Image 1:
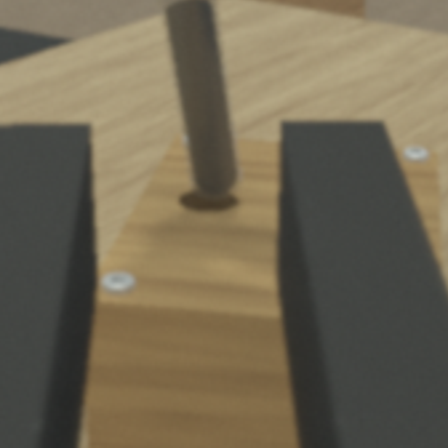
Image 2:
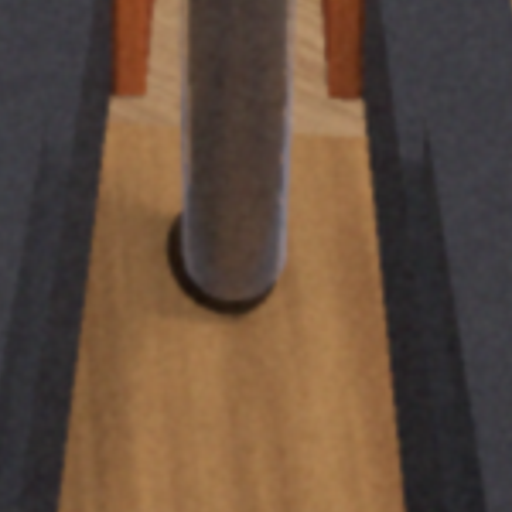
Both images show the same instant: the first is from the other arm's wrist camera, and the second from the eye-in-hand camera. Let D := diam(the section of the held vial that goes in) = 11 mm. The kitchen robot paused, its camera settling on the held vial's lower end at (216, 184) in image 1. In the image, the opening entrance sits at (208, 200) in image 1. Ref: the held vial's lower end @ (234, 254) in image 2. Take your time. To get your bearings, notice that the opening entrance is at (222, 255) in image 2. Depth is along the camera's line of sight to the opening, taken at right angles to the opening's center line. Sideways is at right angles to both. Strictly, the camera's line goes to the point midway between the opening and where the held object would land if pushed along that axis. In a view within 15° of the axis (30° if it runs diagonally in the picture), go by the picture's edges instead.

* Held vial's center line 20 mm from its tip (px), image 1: (204, 109)
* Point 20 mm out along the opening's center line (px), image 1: (209, 112)
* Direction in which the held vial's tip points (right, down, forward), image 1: [0.14, 0.79, 0.60]
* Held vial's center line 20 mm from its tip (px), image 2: (236, 148)
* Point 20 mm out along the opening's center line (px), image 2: (286, 163)
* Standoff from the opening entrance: 0.004 m
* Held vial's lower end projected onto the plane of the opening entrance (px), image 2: (222, 272)
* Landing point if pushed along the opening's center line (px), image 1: (216, 201)
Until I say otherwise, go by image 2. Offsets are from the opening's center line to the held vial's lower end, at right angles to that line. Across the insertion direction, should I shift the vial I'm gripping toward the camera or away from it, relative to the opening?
I should shift it away from the camera.
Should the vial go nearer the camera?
No
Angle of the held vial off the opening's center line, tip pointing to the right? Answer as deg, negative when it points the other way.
17
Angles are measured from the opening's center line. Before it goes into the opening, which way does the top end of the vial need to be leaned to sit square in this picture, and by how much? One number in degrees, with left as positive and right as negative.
-17°
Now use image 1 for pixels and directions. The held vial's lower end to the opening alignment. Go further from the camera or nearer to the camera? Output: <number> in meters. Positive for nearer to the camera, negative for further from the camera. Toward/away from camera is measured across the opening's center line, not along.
-0.001
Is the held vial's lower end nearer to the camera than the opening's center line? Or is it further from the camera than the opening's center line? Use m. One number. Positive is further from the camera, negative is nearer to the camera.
-0.001
